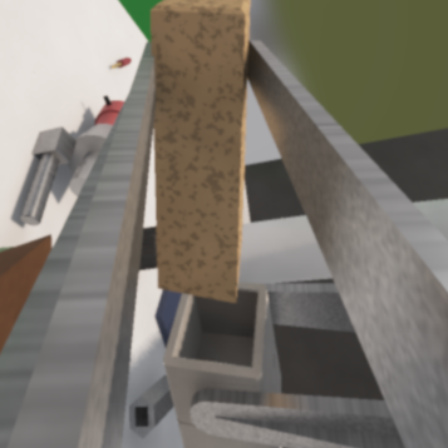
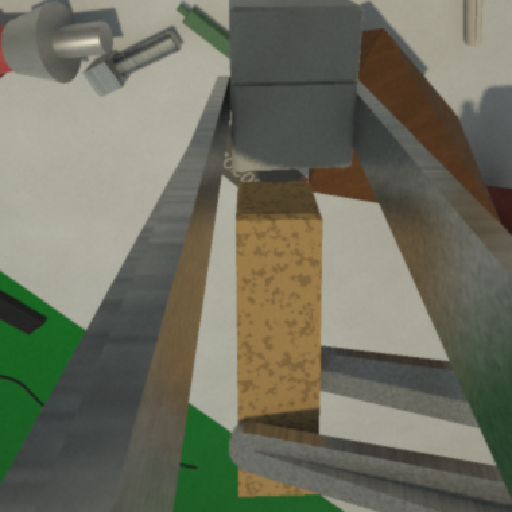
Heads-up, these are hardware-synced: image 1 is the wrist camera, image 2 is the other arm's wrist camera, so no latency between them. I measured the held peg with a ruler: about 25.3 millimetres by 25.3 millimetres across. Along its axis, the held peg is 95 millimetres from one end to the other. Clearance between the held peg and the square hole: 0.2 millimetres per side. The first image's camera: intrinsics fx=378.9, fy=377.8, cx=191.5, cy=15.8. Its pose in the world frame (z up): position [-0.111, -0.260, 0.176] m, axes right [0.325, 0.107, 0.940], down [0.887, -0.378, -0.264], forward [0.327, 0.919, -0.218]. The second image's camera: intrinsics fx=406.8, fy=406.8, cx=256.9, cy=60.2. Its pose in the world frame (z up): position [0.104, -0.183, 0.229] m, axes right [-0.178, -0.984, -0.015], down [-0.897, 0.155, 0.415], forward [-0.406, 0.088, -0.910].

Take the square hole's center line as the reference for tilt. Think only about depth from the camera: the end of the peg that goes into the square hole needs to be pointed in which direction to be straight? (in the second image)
Toward the camera
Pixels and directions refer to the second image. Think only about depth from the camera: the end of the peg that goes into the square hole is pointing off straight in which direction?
Away from the camera
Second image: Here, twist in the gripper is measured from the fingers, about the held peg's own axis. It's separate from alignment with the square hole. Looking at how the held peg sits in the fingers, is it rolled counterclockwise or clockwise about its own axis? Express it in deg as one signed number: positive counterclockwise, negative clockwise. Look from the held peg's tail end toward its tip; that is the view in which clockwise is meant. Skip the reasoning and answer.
-14
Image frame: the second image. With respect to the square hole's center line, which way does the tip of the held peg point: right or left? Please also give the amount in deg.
1° left
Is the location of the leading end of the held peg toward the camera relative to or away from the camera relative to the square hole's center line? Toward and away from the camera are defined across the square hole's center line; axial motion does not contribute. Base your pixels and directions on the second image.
Away
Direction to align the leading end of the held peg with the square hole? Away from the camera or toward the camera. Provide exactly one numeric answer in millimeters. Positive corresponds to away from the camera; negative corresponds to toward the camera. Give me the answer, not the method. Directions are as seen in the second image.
-2.1
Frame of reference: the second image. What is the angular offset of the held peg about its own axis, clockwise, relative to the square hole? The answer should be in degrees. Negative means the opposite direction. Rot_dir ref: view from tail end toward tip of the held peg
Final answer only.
-3
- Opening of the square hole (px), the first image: x=218, y=321
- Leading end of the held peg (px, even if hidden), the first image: x=202, y=265
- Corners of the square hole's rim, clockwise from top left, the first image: x=192, y=285, x=257, y=291, x=251, y=366, x=173, y=355
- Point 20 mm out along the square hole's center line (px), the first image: x=209, y=273
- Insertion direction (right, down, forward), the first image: [0.17, 0.97, 0.19]
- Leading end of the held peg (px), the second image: x=276, y=196
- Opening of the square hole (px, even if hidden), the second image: x=285, y=140
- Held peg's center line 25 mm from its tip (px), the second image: x=276, y=269
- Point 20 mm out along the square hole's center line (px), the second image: x=283, y=197
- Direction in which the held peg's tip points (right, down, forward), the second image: [0.00, -0.99, -0.12]
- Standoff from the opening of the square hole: 21.3 mm
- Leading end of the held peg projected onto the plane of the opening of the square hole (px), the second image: x=277, y=136
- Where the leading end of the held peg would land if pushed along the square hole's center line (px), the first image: x=212, y=314
